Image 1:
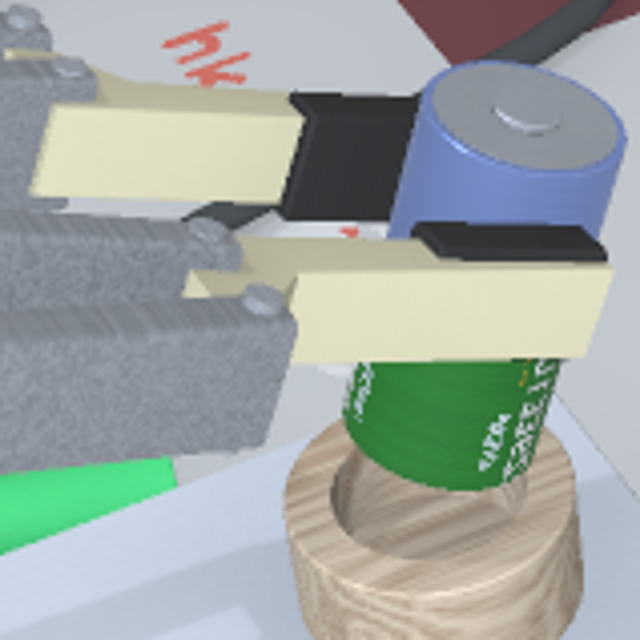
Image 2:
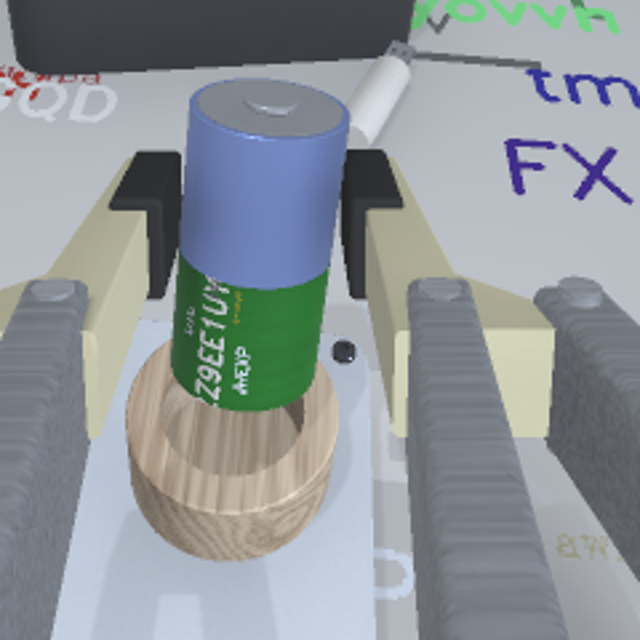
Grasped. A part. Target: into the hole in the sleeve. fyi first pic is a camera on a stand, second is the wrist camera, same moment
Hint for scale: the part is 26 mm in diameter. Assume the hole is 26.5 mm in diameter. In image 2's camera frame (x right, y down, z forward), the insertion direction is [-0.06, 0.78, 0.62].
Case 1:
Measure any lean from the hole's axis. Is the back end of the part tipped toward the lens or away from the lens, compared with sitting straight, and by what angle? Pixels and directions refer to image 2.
Away from the lens, 18.5°
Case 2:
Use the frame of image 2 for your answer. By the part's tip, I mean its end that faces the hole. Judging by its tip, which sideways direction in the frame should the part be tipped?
Right
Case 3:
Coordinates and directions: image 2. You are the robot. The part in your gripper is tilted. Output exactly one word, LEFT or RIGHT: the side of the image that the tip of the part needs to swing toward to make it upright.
RIGHT
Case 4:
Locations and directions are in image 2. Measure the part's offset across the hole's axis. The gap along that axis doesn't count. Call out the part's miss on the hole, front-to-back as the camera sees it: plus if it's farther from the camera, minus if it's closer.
+1.9 mm
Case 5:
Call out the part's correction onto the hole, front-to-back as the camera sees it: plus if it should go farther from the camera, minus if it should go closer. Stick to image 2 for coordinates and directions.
-1.9 mm
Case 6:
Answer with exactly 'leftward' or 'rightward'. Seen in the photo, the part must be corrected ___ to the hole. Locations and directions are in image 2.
leftward
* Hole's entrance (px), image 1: (428, 489)
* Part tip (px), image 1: (438, 430)
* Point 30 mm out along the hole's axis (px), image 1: (406, 322)
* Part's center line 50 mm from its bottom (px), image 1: (525, 115)
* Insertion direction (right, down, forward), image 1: [0.15, 0.78, 0.61]
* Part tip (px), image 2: (243, 363)
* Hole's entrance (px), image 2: (233, 407)
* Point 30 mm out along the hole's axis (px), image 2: (237, 306)
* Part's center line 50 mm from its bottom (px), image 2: (270, 105)
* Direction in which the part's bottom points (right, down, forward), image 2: [-0.11, 0.93, 0.34]
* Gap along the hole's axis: 11.1 mm
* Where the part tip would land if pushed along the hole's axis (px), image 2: (241, 398)
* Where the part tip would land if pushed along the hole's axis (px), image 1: (445, 490)
